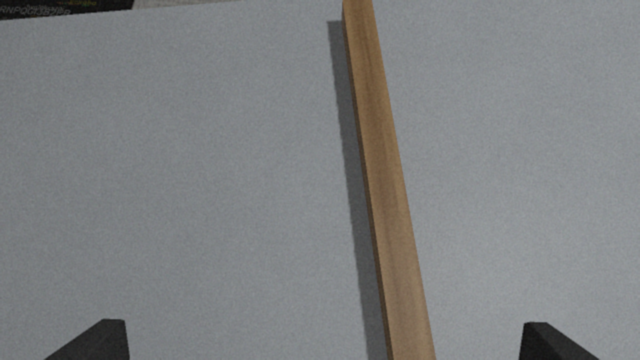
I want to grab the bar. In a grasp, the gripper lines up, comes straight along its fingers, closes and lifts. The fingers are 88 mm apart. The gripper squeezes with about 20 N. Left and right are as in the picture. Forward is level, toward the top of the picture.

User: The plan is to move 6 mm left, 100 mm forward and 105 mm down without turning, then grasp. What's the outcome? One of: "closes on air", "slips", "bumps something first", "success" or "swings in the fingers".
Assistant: bumps something first
